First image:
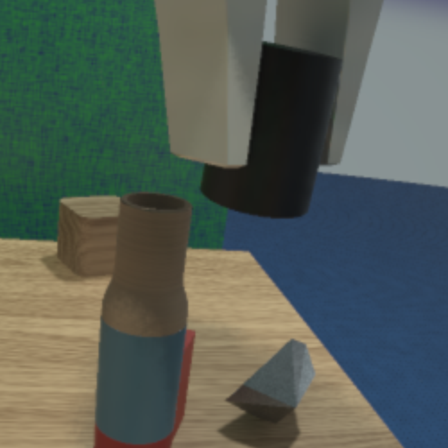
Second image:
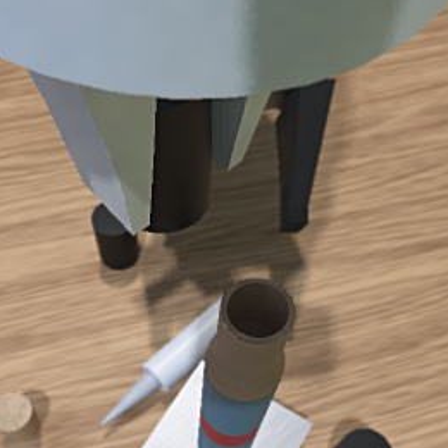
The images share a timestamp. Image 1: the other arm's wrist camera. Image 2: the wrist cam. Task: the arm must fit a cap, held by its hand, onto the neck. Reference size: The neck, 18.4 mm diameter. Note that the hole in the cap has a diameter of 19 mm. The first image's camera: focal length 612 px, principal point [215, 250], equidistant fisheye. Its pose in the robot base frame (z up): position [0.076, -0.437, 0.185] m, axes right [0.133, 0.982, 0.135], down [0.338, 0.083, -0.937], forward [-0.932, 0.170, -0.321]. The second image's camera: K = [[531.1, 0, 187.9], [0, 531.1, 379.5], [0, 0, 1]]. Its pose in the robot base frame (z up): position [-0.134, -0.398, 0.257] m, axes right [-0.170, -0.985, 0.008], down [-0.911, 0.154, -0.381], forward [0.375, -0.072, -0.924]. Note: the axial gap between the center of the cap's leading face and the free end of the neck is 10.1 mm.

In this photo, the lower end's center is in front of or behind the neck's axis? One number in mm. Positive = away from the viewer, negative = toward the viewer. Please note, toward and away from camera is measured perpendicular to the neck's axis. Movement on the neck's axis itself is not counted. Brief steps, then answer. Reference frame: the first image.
The first image: lower end at [254, 198], neck at [156, 201]
The second image: lower end at [163, 196], neck at [257, 309]
Let g be the gap along the axis, d the offset away from the first image's camera, and s the offset to the right in the first image
s ≈ 22.0 mm
In the first image it looks 2.8 mm out along the axis: 0.97 g + 0.25 d - 0.02 s = 2.8
In the second image it looks 20.8 mm out along the axis: 0.51 g - 0.82 d - 0.25 s = 20.8
Solving: g = 10.0 mm, d = -25.9 mm
Final answer: -25.9

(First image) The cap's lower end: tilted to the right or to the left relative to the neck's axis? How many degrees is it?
3 deg left

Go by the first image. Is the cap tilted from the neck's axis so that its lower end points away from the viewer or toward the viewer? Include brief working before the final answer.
If it were straight, the cap would be seen about 77° from end-on
It's seen about 74° from end-on
Its back end leans 77 - 74 = 3° toward the viewer, so its lower end points away from the viewer
Final answer: away

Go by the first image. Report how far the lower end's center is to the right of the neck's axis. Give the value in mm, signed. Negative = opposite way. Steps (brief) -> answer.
Lower end at [254, 198], neck at [156, 201]
Gap along the axis ≈ 10.1 mm
Pushed straight on, it lands at [246, 244]
Its miss has a component of 94.8 px to the right
Scale that way ≈ 4.31 px/mm
Offset = 94.8 / 4.31 = 22.0 mm
Final answer: 22.0
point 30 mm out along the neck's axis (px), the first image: [170, 82]
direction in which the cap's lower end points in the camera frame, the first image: [-0.18, 0.91, 0.37]
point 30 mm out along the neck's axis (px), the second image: [278, 229]
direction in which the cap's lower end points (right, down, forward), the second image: [0.04, 0.43, 0.90]
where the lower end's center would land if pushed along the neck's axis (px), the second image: [165, 224]

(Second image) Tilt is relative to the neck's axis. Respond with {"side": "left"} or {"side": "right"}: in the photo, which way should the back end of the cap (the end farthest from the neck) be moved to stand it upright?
{"side": "right"}

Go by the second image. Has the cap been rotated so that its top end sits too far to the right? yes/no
no

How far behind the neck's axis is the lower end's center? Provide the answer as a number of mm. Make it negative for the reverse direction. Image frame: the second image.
23.2

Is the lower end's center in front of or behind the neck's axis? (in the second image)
behind
